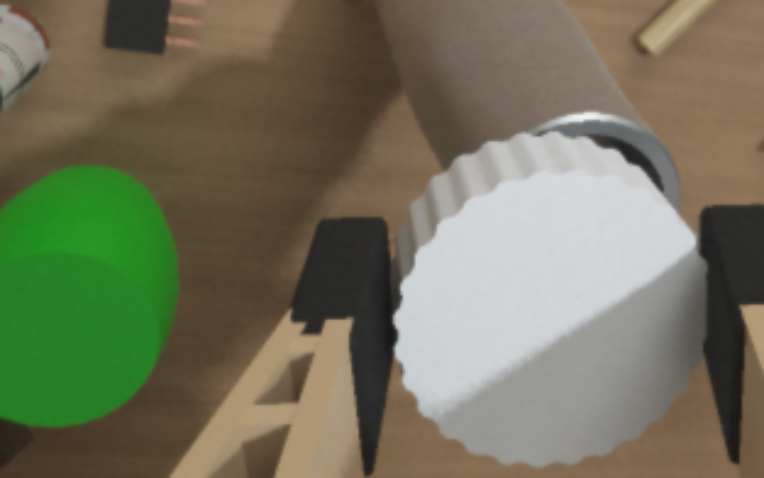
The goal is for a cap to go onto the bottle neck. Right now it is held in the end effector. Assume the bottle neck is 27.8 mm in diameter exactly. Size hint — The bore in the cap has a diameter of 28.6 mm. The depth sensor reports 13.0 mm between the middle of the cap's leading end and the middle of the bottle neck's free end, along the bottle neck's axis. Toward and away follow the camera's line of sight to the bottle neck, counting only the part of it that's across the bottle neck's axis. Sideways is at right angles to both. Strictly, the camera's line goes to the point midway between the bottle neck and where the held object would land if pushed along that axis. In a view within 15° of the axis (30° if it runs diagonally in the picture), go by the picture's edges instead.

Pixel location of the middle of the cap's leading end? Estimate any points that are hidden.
(536,272)
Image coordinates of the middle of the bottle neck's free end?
(579,216)
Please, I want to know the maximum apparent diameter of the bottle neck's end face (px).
211
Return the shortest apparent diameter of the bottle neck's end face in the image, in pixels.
177
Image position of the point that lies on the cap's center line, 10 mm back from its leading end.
(552,311)
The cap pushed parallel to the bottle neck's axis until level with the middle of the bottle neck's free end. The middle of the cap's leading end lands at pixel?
(512,217)
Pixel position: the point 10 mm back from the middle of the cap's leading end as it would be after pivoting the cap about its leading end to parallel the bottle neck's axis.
(558,321)
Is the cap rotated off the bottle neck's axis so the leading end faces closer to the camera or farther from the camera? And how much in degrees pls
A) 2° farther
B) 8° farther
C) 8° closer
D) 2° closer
B
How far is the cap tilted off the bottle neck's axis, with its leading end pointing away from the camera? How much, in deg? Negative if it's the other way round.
8
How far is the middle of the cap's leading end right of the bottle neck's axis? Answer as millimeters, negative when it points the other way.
-8
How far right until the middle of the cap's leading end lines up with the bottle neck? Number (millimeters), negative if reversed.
8
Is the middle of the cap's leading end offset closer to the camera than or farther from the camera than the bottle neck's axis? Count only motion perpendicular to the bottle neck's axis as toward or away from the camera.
Closer
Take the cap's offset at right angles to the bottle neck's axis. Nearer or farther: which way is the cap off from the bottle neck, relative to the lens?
Nearer
